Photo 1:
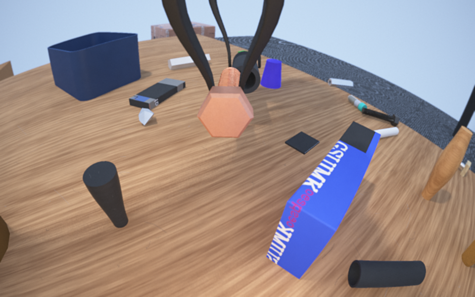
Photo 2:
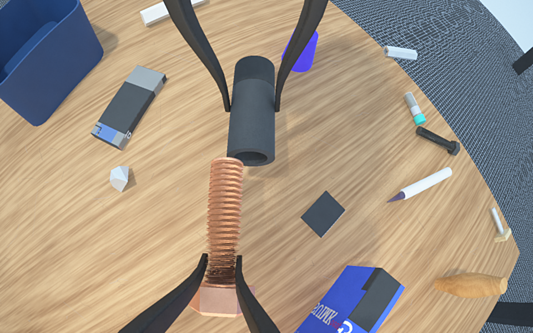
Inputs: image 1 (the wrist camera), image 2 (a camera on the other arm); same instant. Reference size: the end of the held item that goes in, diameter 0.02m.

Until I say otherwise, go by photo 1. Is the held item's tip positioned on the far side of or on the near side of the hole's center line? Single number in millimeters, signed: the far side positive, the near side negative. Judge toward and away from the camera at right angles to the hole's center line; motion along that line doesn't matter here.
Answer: -4

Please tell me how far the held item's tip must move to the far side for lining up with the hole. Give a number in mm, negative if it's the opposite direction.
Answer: +4

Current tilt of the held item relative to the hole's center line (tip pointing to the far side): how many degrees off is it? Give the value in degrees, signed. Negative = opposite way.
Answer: 0

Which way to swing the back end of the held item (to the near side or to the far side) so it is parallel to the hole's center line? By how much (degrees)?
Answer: 0 degrees

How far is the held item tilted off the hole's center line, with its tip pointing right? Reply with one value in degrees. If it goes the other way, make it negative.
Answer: 0
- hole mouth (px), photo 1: (245, 79)
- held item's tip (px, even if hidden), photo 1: (231, 76)
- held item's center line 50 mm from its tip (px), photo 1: (228, 96)
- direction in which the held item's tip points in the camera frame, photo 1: [0.02, -0.58, 0.82]
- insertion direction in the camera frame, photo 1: [0.02, -0.58, 0.82]
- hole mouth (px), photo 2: (250, 158)
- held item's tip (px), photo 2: (227, 162)
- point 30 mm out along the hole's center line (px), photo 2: (249, 206)
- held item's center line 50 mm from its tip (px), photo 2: (222, 248)
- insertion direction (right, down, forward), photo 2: [0.01, -0.94, 0.35]
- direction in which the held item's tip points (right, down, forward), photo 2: [0.01, -0.94, 0.35]
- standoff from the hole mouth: 5 mm
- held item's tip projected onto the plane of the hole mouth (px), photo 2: (227, 154)
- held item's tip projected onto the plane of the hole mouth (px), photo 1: (231, 75)

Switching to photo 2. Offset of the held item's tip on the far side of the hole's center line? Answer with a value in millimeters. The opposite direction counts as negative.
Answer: -4
